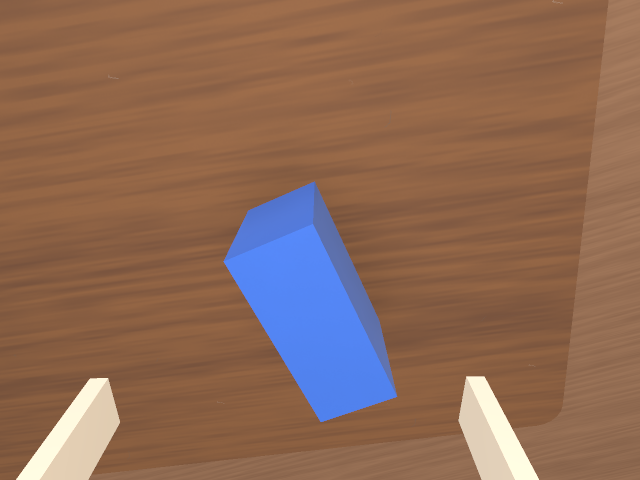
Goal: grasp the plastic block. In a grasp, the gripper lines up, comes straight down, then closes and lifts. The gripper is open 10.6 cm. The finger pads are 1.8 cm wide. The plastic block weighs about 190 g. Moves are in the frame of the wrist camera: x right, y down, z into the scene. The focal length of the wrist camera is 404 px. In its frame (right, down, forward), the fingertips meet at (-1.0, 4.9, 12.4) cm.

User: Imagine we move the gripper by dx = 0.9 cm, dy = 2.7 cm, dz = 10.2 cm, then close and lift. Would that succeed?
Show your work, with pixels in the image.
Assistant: Open fingertips: (223, 376) and (414, 375)
Their height above the table: 2.3 cm
Way in: clear.
The fingers overlap it by 3.7 cm from their tips.
They meet a corner or a slope.
That's too steep for friction to hold.
Answer: No

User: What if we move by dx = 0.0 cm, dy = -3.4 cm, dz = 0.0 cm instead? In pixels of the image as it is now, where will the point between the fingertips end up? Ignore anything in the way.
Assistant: (288, 287)

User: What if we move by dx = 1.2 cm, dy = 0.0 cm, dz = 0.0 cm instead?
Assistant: (328, 399)

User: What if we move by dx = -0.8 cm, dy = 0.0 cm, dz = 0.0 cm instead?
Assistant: (261, 399)

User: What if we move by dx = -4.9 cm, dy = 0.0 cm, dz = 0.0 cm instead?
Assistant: (126, 399)
